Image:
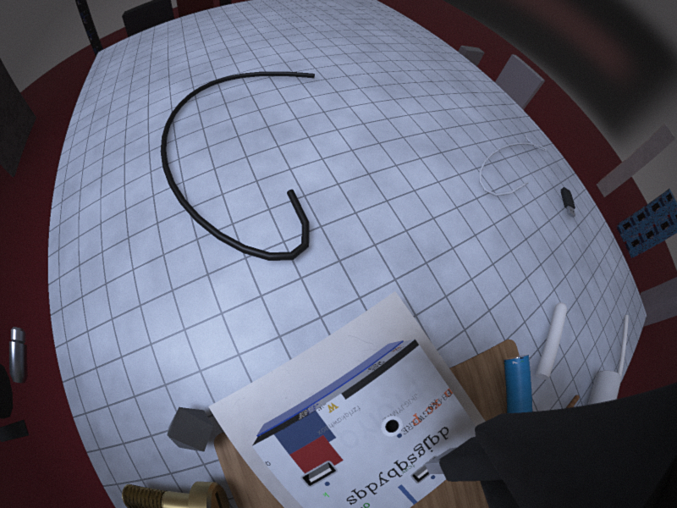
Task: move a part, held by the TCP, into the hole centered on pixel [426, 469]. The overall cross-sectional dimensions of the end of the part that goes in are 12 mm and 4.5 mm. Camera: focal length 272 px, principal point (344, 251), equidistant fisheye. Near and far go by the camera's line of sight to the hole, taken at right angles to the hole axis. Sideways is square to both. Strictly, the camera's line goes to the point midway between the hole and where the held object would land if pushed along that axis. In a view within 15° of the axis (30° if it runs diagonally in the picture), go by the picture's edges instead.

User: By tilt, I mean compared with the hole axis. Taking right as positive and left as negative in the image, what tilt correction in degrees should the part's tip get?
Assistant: 20°

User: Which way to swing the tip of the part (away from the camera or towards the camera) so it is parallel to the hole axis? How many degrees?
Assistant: Towards, 7 degrees

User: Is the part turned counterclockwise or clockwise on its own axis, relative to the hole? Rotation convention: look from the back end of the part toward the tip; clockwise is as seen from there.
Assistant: Clockwise

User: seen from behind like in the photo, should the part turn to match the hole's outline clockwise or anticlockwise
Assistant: anticlockwise

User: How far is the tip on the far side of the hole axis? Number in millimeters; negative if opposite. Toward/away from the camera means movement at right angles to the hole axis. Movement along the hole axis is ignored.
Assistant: -11.1

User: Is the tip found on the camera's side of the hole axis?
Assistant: Yes

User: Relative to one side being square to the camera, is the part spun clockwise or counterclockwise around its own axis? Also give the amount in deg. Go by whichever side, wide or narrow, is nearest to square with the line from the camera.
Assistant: Counterclockwise, 27 degrees
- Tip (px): (439, 461)
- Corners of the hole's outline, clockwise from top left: (411, 475), (435, 456), (441, 463), (417, 482)
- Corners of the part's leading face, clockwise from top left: (424, 463), (449, 448), (454, 458), (429, 474)
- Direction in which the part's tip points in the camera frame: [-0.28, 0.65, 0.71]

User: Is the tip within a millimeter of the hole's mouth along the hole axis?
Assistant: No
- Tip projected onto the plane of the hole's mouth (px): (418, 447)
